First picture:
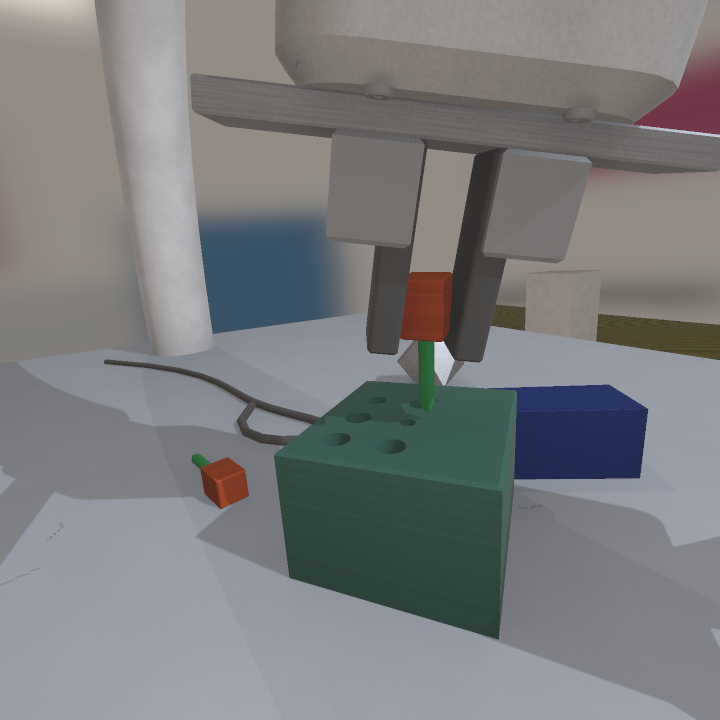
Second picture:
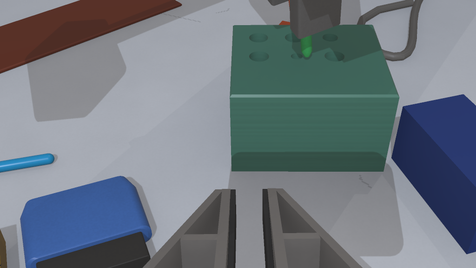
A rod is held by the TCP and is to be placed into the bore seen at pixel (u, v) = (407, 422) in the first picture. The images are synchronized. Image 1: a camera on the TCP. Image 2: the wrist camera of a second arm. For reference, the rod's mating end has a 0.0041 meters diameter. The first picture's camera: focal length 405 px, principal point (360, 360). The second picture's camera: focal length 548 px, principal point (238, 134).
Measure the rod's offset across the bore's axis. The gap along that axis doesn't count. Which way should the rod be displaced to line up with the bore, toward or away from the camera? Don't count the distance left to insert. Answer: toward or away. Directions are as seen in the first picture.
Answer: toward

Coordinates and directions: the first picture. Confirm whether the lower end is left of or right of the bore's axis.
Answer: right

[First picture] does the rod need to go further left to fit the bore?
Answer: yes

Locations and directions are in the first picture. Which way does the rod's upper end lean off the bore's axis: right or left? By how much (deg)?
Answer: right, 1°

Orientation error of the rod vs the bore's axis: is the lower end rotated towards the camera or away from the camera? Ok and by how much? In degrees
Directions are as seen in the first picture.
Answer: away, 7°

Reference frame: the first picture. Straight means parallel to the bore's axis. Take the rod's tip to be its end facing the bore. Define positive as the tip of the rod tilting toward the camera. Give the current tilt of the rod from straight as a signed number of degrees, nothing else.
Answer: -7

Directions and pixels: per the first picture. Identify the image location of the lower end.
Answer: (426, 409)

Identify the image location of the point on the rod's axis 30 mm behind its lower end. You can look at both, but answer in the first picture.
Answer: (426, 298)

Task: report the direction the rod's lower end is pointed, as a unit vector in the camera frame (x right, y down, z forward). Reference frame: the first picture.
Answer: [0.07, 0.93, 0.36]

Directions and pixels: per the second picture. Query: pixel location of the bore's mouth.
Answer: (296, 56)

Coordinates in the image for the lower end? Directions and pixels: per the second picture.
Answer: (306, 55)

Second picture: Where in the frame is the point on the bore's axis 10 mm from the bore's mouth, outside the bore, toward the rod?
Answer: (298, 32)

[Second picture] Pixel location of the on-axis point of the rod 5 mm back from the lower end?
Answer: (306, 44)

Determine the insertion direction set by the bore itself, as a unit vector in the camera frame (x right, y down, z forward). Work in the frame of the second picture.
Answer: [0.01, 0.77, 0.63]

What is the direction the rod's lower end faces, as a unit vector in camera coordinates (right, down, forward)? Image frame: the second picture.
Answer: [0.13, 0.74, 0.66]

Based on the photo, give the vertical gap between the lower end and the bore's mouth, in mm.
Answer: 2.9 mm

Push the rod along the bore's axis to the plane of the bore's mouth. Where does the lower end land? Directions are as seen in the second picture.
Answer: (306, 62)

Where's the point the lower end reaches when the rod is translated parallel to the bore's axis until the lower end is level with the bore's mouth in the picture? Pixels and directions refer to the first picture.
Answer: (427, 419)

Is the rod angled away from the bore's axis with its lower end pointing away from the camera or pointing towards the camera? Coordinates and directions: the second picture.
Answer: away
